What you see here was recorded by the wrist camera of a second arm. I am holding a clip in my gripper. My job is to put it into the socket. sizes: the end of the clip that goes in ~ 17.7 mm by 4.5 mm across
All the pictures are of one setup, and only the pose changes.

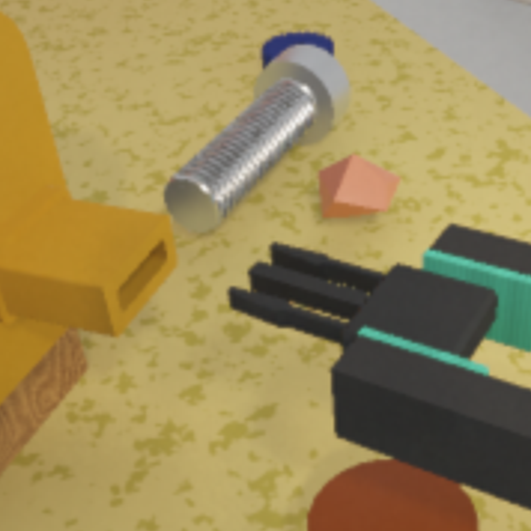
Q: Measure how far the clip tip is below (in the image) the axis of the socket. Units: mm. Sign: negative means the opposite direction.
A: -4
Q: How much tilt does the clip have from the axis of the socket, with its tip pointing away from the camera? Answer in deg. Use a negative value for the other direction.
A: 7
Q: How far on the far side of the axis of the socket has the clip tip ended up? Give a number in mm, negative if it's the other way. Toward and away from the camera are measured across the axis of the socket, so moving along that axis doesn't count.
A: -4
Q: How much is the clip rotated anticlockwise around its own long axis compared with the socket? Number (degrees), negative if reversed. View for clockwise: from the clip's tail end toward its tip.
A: 3
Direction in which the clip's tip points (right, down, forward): [-0.86, -0.29, 0.42]

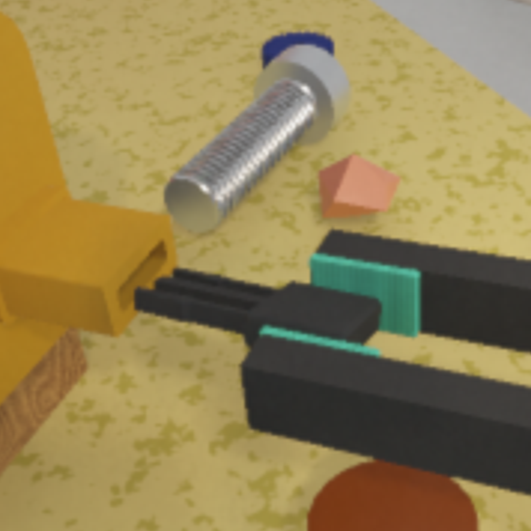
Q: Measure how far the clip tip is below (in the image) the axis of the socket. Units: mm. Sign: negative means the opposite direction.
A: 2
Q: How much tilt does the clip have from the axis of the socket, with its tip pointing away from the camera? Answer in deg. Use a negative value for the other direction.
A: 0
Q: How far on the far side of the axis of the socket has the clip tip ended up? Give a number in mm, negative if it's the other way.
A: 2
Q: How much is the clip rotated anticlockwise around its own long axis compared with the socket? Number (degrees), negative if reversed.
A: -19
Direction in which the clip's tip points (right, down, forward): [-0.92, -0.21, 0.32]

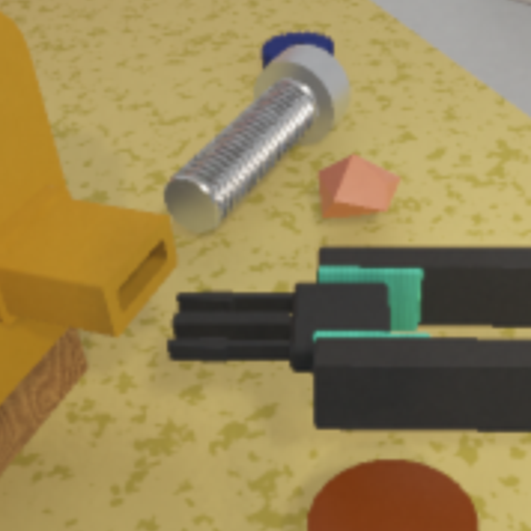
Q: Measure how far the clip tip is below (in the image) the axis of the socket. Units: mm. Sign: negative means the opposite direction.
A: 9
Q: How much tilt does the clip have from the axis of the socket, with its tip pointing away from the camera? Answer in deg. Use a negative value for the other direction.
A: -17
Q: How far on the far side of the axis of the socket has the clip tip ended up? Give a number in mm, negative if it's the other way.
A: 7
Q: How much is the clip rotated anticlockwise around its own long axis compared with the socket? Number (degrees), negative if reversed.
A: 2
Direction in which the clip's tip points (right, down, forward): [-1.00, -0.01, 0.04]

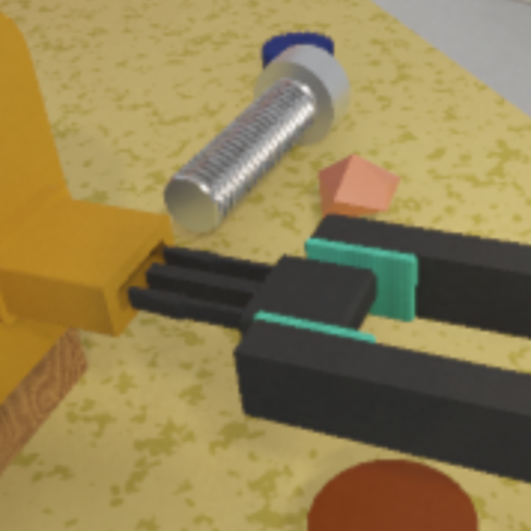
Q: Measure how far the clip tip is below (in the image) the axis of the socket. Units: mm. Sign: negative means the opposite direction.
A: 0
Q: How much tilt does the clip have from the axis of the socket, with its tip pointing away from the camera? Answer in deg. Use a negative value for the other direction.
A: 0
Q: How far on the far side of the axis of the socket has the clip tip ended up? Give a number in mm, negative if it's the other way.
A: 0
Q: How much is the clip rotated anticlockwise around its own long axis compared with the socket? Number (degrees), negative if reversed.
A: 0
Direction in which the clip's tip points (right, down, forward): [-0.93, -0.20, 0.32]

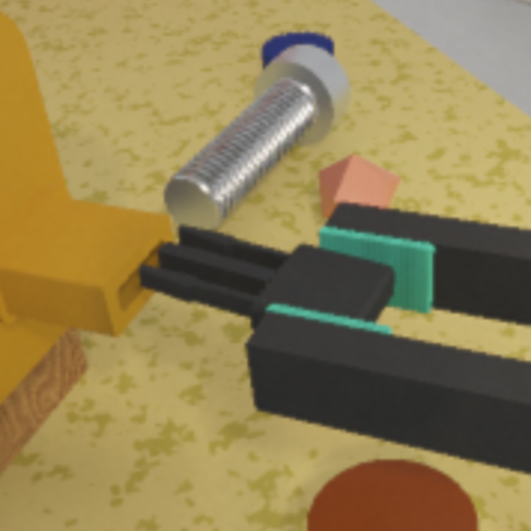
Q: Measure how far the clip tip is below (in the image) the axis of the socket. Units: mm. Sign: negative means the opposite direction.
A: -5
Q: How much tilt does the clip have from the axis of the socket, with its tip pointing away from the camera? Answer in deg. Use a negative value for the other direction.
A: 0
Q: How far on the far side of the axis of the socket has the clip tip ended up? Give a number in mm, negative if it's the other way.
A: -3
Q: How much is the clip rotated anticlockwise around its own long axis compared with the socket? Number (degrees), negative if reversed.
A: 0
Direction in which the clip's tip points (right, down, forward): [-0.91, -0.27, 0.32]

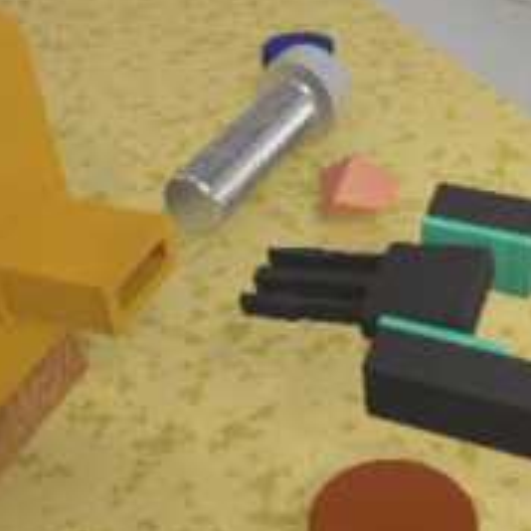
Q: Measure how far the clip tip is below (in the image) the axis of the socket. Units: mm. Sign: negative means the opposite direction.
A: -3
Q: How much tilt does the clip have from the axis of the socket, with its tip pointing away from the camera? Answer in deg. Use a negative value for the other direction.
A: 4
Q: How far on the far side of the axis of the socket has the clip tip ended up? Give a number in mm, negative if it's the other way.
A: 3
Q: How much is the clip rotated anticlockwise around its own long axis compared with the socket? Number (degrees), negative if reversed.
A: 4
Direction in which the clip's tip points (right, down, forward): [-0.92, -0.10, 0.38]

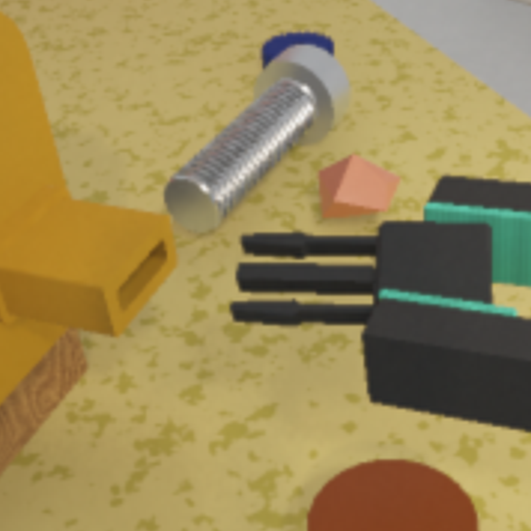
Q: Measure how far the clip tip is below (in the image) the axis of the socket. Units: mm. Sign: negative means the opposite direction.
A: -3
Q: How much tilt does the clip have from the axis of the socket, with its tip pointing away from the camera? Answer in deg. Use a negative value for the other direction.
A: -12
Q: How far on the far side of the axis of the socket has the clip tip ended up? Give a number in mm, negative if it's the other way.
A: -12
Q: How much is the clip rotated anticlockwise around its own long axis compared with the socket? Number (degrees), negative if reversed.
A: 19
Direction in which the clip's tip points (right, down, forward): [-0.99, -0.03, 0.13]

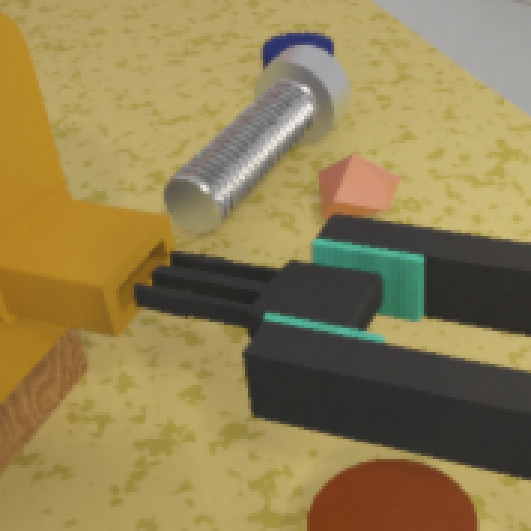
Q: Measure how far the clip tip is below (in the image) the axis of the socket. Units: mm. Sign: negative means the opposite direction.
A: 0
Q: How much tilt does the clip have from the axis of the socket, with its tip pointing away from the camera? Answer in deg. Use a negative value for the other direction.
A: -1
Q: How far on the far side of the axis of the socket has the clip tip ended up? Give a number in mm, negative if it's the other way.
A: 0
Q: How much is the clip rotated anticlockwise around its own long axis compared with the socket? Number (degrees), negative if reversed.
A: -7
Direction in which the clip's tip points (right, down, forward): [-0.93, -0.19, 0.31]
